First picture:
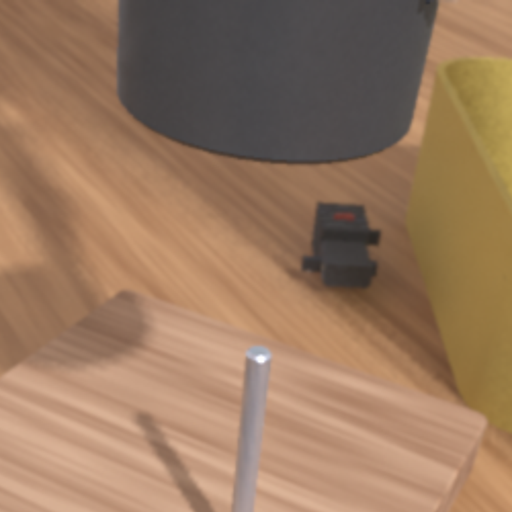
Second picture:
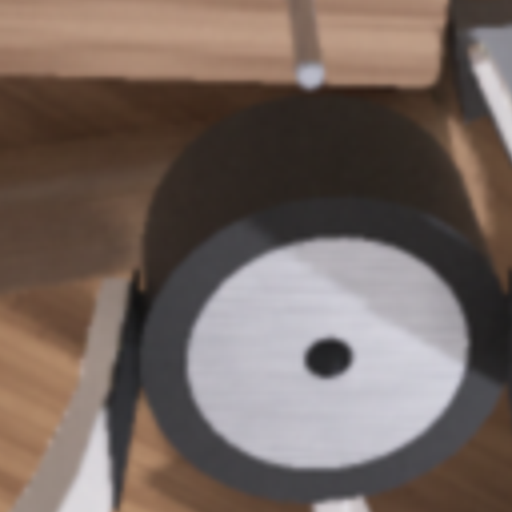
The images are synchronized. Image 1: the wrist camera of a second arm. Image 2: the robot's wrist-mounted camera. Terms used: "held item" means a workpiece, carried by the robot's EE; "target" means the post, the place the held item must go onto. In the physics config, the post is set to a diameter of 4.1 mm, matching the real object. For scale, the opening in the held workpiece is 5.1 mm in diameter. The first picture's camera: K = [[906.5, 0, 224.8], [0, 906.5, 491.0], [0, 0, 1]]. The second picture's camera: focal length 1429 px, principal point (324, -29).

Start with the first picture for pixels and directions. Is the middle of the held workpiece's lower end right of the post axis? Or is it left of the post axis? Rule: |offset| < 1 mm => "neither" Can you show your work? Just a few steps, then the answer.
Leading end at (264, 106), post at (259, 350)
Gap along the axis ≈ 36.8 mm
Pushed straight on, it lands at (242, 349)
Its miss has a component of 16.5 px left
Scale that way ≈ 6.43 px/mm
Offset = 16.5 / 6.43 = 2.6 mm
Answer: Left

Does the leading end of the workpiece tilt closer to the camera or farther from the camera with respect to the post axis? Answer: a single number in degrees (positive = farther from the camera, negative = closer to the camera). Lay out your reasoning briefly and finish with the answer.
Leading end at (264, 106)
10 mm back along its center line: (274, 22)
If it were straight, that would be at (272, 21)
The difference has a component of 0.2 px closer to the camera
At about 2.28 px/mm, that's 0.2 / 2.28 = 0.1 mm
Its rear end leans asin(0.1 / 10) = 1° that way, so its leading end points farther from the camera
Answer: +1
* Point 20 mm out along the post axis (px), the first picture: (271, 230)
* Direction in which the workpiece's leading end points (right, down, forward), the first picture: [-0.09, 0.74, 0.67]
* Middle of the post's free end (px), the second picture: (310, 76)
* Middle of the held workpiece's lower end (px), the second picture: (309, 237)
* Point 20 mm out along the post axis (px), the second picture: (320, 152)
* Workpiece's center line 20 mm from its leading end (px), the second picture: (327, 350)
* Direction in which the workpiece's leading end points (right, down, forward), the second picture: [-0.10, -0.40, 0.91]
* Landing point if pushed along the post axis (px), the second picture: (292, 82)

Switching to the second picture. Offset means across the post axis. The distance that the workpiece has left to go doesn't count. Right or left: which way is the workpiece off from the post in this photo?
It's off to the left.
